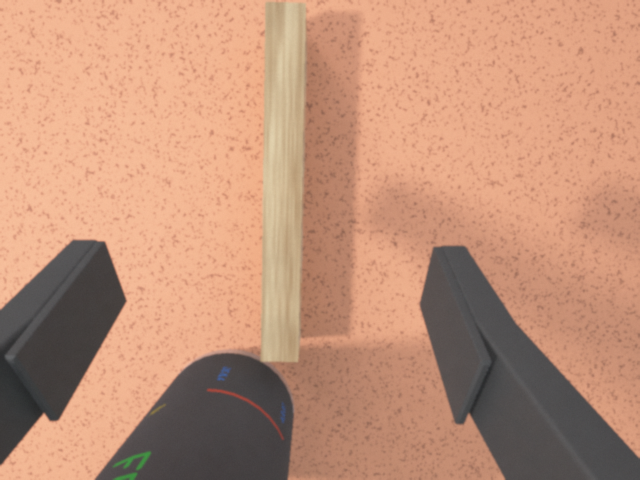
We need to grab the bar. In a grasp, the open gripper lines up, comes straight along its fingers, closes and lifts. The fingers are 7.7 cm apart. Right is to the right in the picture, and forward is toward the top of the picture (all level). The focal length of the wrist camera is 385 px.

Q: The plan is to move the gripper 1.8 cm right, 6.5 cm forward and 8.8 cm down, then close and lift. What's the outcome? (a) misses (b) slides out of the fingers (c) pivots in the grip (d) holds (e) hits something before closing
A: d

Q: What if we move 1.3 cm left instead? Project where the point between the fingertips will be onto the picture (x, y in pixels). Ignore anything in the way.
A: (221, 274)

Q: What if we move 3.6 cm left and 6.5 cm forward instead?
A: (113, 1)

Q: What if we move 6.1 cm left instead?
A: (25, 274)

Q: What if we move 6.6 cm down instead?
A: (289, 246)

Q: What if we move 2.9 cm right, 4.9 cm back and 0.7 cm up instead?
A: (392, 477)

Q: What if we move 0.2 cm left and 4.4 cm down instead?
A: (280, 252)

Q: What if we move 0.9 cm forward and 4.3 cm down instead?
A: (285, 227)

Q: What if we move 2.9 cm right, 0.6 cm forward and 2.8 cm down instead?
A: (371, 239)
